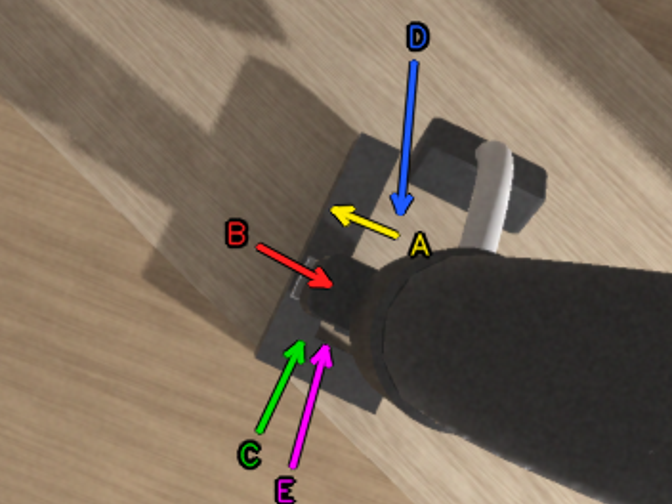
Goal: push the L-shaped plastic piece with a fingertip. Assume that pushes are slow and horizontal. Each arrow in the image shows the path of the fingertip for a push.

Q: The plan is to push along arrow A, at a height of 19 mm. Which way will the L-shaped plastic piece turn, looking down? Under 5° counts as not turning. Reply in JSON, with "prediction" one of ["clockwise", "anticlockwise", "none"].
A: {"prediction": "anticlockwise"}
